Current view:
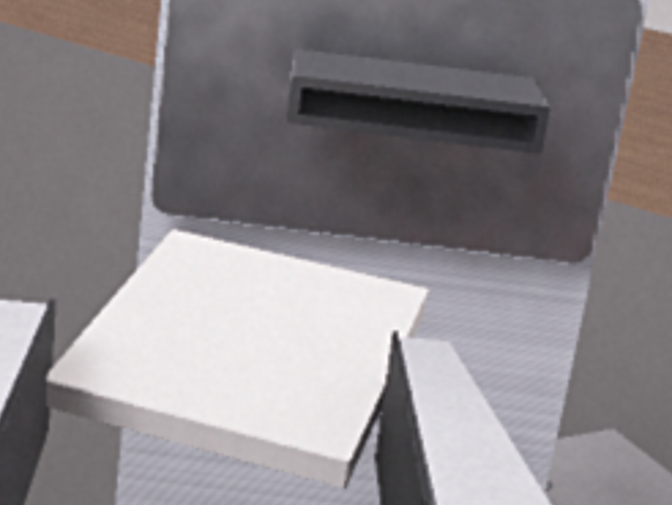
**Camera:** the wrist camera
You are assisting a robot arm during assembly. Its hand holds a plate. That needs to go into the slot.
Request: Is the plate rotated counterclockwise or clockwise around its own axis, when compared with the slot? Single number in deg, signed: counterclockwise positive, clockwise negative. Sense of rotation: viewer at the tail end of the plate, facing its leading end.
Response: 1
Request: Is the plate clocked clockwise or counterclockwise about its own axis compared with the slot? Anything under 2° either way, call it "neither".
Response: neither
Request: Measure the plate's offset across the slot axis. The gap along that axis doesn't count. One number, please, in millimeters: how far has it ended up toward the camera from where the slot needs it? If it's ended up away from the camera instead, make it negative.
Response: -10.5 mm
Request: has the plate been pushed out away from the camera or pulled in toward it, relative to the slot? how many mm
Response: pushed out away from the camera, 10.5 mm
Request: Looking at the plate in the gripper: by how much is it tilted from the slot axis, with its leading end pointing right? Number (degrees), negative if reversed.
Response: 17
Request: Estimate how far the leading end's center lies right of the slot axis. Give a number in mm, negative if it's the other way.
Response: -18.5
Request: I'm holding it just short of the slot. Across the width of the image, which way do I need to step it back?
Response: To the right.
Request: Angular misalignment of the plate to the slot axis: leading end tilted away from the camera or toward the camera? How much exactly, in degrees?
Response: Toward, 4°
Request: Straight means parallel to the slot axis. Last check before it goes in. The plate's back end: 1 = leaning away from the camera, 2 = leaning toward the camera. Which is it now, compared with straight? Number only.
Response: 1
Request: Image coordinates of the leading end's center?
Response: [296, 271]
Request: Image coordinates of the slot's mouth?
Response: [417, 115]
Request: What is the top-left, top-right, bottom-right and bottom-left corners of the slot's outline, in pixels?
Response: [301, 86], [538, 115], [533, 143], [297, 114]
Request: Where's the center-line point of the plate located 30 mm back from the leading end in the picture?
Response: [215, 395]
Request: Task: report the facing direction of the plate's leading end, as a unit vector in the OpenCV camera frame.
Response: [0.31, -0.40, 0.86]
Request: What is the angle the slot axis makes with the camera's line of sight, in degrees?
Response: 17°
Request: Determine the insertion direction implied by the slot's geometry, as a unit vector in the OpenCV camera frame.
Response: [0.03, -0.33, 0.94]
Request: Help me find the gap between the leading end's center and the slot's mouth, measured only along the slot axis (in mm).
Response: 30.5 mm
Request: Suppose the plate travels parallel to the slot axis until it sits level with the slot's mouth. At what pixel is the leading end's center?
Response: [299, 190]
